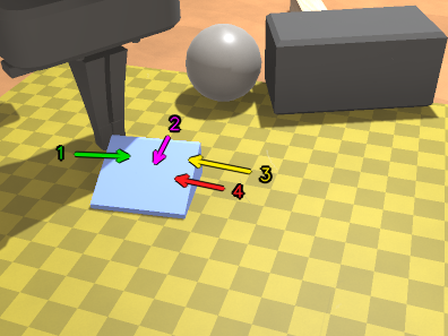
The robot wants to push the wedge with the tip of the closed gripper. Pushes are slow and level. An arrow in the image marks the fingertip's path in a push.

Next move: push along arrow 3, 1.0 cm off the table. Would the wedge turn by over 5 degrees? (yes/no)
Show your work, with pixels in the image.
The push goes from [249, 171] to [190, 159].
In the image, it goes mostly left.
The center of mass is at [150, 173].
The push's line passes above the center of mass.
Pushing left, above the center of mass, turns it counterclockwise.
Answer: yes
